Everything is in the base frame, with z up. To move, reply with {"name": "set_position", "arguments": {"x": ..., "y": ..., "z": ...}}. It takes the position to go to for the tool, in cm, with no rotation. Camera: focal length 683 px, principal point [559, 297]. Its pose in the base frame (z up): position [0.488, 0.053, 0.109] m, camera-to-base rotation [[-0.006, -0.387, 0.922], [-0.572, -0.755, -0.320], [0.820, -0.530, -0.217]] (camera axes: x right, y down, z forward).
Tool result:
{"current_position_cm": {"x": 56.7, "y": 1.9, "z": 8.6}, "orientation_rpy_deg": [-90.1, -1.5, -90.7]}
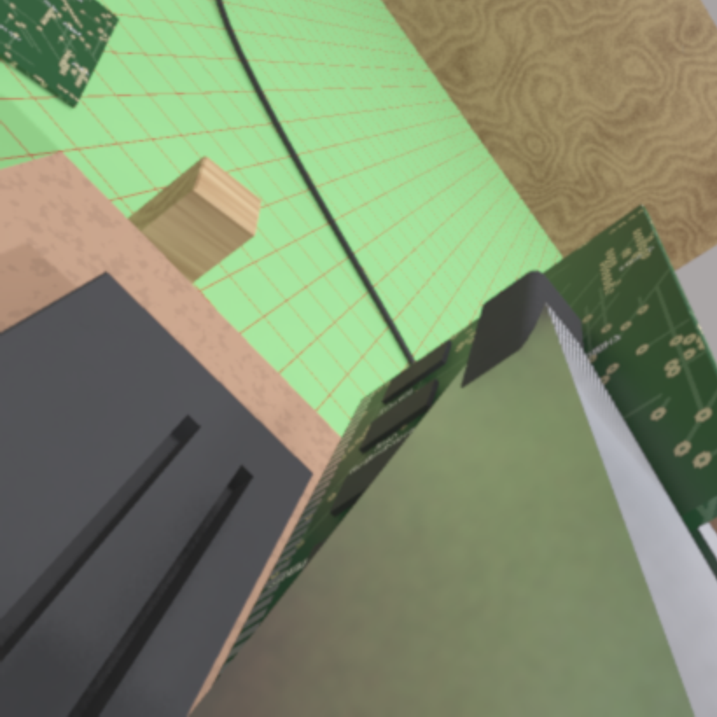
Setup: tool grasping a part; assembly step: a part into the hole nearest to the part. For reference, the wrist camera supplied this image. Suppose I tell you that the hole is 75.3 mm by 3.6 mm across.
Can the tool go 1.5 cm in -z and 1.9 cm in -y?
{"name": "set_position", "arguments": {"x": 56.7, "y": 0.0, "z": 7.1}}
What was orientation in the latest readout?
[-90.1, -1.5, -90.7]
